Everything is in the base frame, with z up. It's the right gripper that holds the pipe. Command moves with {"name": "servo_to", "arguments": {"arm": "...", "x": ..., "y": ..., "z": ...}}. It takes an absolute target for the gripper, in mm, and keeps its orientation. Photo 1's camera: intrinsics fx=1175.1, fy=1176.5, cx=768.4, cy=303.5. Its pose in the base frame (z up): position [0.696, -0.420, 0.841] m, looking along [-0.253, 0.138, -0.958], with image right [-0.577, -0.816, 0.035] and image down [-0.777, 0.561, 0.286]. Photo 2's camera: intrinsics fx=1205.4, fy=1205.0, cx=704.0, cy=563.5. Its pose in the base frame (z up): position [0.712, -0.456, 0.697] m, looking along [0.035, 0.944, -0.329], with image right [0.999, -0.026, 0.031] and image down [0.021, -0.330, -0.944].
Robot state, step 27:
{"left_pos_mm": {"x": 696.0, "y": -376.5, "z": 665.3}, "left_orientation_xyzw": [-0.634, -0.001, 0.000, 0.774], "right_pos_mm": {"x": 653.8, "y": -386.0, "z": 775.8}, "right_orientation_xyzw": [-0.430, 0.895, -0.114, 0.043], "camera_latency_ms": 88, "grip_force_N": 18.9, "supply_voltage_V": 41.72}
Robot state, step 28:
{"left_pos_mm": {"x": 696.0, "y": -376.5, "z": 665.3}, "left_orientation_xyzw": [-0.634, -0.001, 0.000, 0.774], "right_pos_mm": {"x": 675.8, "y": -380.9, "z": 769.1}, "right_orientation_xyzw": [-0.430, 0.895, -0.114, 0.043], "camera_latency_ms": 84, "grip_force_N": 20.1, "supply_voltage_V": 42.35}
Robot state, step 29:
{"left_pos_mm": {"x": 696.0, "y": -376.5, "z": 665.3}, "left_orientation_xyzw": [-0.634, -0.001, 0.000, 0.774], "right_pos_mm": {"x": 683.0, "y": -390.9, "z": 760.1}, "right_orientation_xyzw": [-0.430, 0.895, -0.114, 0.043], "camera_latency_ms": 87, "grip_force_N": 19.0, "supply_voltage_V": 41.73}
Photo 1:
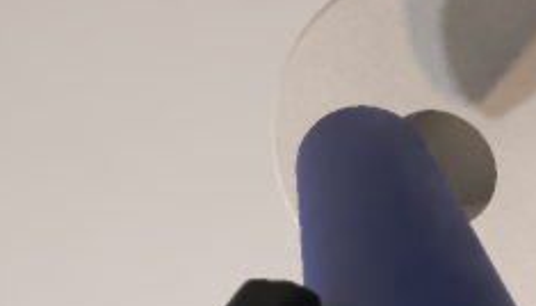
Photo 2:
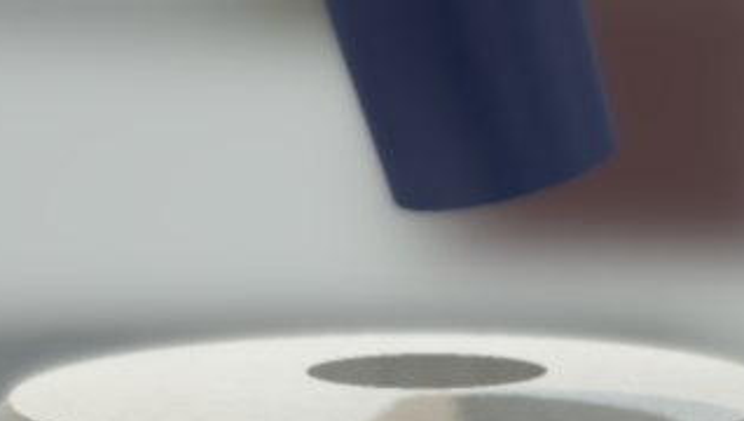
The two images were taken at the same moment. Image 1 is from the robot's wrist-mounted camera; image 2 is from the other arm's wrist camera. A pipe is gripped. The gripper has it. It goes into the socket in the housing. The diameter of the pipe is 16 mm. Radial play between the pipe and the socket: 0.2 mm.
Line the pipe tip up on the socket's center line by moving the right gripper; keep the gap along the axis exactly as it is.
{"name": "servo_to", "arguments": {"arm": "right", "x": 677.8, "y": -393.4, "z": 760.2}}

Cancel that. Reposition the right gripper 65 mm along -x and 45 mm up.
{"name": "servo_to", "arguments": {"arm": "right", "x": 618.0, "y": -390.9, "z": 805.1}}

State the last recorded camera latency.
87 ms
